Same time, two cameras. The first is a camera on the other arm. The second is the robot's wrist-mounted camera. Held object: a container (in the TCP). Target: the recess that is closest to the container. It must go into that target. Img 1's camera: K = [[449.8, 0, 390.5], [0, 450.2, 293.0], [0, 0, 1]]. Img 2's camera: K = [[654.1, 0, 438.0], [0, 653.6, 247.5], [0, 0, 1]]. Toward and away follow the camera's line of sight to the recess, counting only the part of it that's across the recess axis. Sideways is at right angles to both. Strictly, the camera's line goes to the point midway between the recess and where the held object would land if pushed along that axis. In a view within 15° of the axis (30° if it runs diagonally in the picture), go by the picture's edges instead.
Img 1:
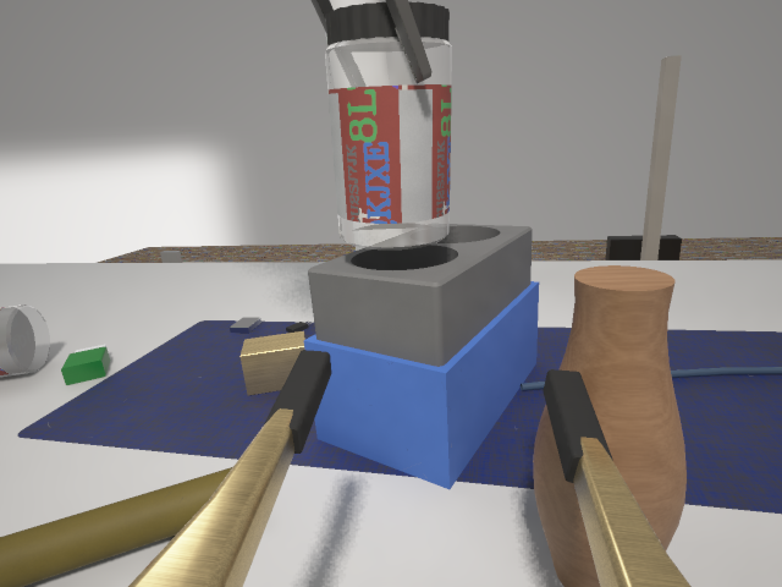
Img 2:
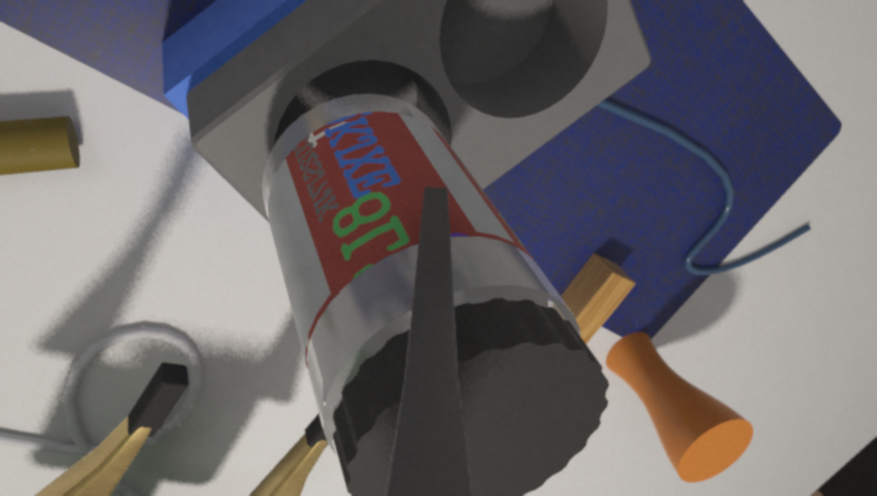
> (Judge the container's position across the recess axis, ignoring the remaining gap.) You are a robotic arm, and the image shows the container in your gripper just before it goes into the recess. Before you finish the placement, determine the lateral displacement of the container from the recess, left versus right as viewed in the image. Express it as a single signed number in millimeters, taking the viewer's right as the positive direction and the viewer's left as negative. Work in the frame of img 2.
-7.0 mm
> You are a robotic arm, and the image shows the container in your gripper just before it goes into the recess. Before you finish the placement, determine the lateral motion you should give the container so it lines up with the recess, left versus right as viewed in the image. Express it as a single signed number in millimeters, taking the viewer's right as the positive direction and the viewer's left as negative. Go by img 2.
+7.0 mm
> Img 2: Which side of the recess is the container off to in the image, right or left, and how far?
Left, 7.0 mm
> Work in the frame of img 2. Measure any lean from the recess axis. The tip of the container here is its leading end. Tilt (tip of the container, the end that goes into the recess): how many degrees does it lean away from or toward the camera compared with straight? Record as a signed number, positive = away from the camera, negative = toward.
-5°
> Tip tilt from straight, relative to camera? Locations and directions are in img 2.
5° toward the camera.
